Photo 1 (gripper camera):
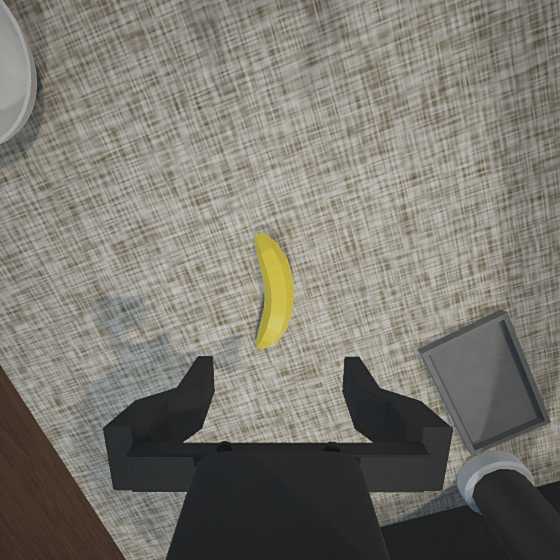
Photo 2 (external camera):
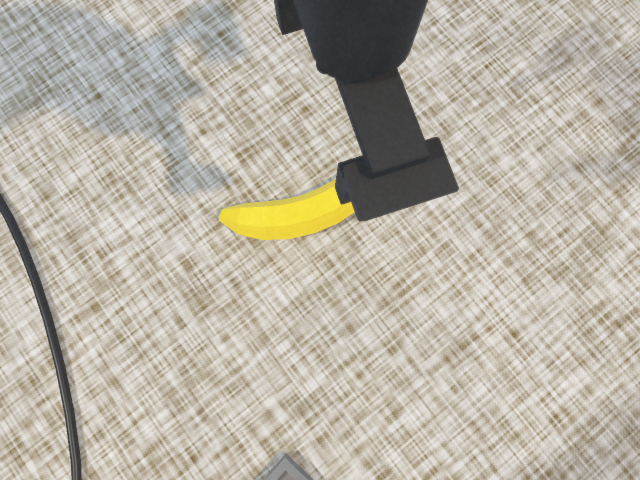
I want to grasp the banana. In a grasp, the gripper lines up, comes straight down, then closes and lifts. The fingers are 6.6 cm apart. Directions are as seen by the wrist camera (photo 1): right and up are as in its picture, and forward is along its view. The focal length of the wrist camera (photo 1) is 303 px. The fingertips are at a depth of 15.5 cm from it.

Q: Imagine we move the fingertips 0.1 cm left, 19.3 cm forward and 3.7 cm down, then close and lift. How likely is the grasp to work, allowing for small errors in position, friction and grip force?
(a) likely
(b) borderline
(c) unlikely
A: c
